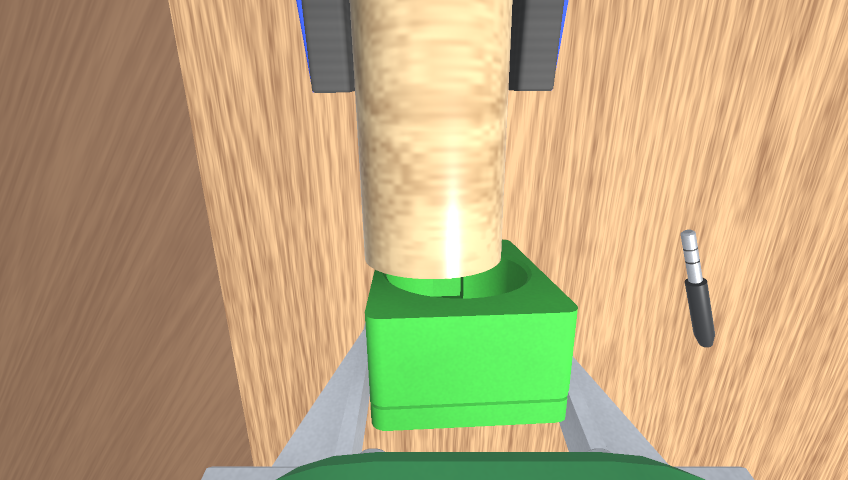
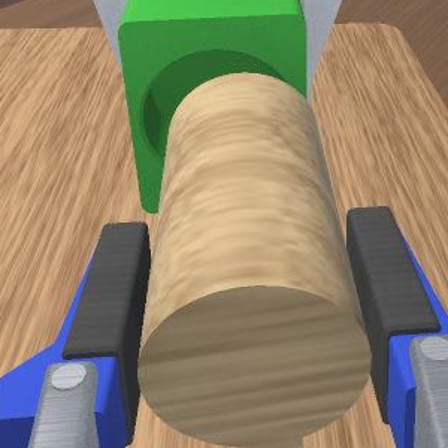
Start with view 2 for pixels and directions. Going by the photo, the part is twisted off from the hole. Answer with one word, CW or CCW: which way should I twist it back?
CW

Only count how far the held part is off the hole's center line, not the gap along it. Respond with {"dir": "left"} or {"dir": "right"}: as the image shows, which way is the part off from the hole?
{"dir": "right"}

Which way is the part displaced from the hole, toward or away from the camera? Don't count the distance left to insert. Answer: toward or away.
away

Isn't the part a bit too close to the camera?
No

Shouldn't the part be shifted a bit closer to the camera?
Yes
